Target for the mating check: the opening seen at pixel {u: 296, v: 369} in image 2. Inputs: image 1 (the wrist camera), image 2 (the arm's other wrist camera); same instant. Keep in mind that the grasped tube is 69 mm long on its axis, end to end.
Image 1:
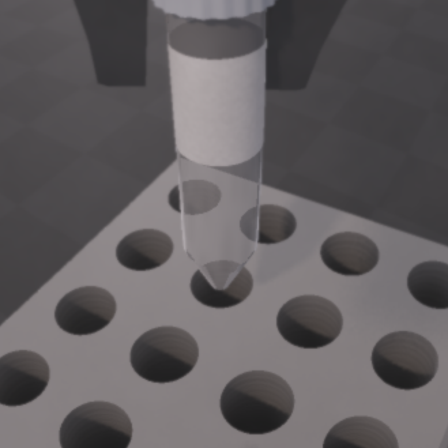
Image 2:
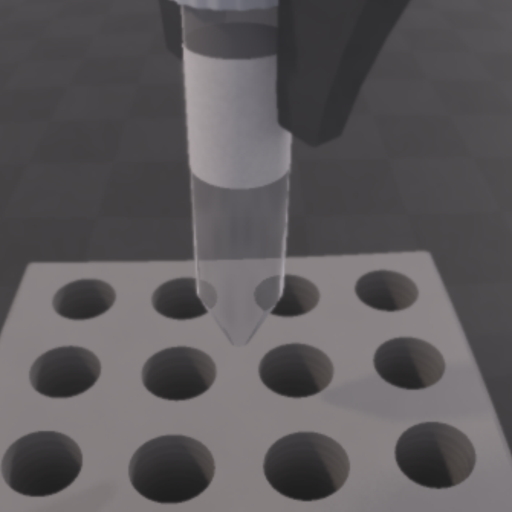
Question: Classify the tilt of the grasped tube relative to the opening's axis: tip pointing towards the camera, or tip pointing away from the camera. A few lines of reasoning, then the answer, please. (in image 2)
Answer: If it were straight, the grasped tube would be seen about 46° from end-on
It's seen about 43° from end-on
Its tail end leans 46 - 43 = 3° towards the camera, so its tip points away from the camera
Answer: away
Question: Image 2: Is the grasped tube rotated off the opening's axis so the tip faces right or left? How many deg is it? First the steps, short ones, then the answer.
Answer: Tip at (239, 339)
50 mm back along its center line: (238, 49)
If it were straight, that would be at (232, 43)
The difference has a component of 6.9 px right
At about 8.08 px/mm, that's 6.9 / 8.08 = 0.9 mm
Its tail end leans asin(0.9 / 50) = 1° that way, so its tip points left
Answer: left, 1°
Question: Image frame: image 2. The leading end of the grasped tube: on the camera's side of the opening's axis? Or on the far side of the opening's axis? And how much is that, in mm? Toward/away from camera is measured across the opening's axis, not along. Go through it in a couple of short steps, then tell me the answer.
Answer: Image 2: tip at (239, 339), opening at (296, 369)
Image 1: tip at (220, 283), opening at (221, 283)
Let g be the gap along the axis, d the offset away from image 2's camera, and s the offset to the right in image 2
s ≈ -10.3 mm
In image 2 it looks 4.3 mm out along the axis: 0.69 g + 0.72 d + 0.04 s = 4.3
In image 1 it looks -0.3 mm across the axis (right is positive): -0.77 d + 0.64 s = -0.3
Solving: g = 15.4 mm, d = -8.2 mm
Answer: camera's side, 8.2 mm
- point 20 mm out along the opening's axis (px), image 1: (217, 219)
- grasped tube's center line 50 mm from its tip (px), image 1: (217, 45)
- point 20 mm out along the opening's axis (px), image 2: (302, 289)
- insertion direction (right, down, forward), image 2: [0.07, 0.88, 0.48]
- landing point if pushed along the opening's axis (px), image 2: (239, 400)
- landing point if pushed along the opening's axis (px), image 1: (223, 329)
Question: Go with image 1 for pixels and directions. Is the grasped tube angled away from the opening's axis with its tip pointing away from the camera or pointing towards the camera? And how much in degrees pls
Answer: away, 1°
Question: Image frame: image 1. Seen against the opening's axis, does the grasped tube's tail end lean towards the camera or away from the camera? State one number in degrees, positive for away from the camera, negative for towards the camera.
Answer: -1
